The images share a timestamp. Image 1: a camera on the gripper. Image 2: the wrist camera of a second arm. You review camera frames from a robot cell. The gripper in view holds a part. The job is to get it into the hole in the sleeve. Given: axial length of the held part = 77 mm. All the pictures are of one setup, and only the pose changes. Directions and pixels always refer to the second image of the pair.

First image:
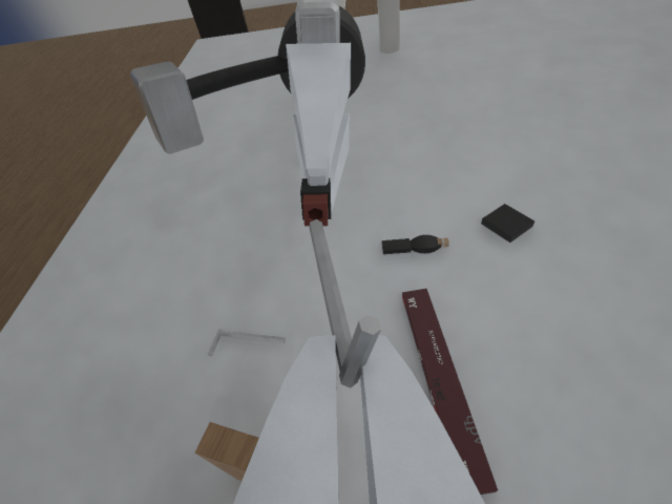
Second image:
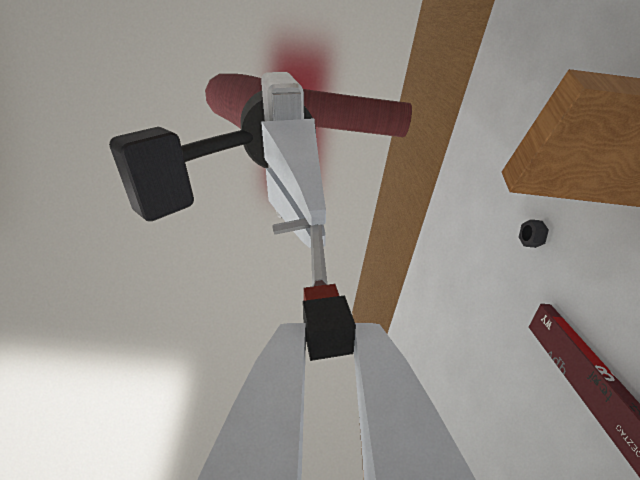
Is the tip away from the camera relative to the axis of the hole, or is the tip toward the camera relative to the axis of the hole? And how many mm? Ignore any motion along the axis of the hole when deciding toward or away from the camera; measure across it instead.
away, 0.3 mm
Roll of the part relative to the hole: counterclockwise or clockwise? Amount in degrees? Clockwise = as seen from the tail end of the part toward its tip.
clockwise, 10°
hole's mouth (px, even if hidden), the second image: (319, 295)
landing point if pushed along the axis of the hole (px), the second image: (322, 295)

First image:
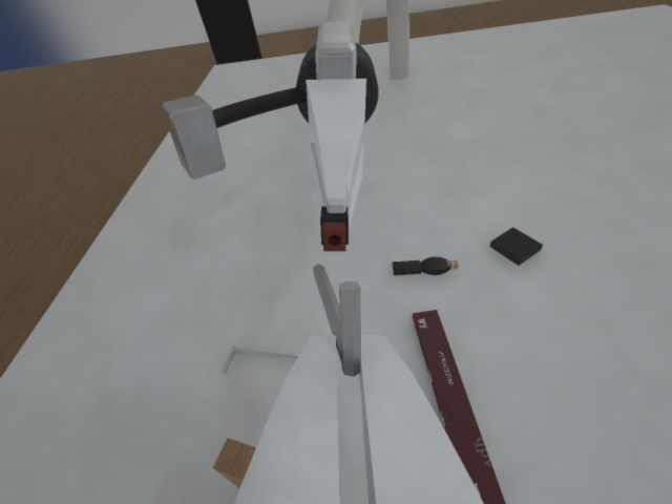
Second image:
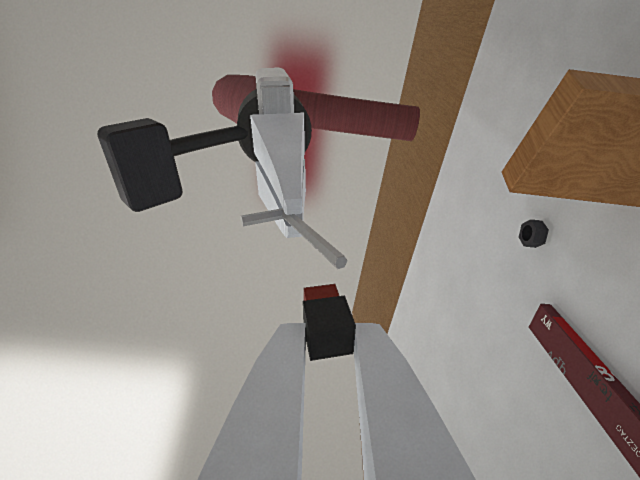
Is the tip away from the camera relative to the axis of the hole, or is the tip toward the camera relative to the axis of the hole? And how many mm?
toward, 4.9 mm
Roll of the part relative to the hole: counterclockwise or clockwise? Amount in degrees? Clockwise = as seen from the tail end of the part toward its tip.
0°
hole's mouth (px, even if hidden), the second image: (319, 295)
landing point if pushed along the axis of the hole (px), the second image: (346, 276)
